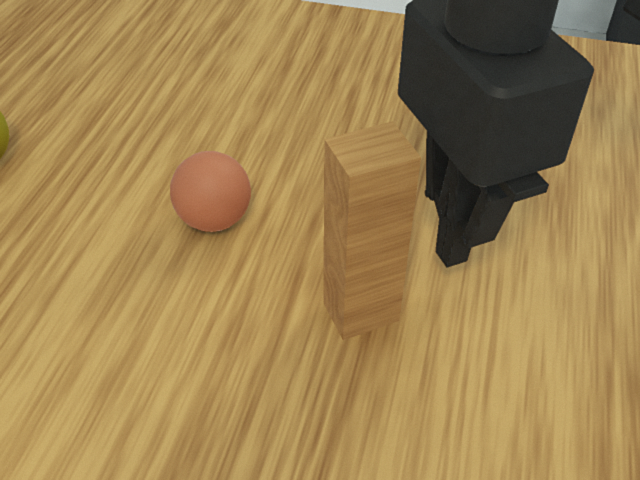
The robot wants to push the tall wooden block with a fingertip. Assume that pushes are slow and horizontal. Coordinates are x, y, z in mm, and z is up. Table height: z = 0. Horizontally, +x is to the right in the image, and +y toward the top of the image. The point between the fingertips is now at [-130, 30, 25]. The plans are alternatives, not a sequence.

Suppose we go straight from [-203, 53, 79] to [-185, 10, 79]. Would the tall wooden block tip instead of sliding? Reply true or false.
true

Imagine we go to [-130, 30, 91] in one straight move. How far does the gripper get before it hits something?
All the way
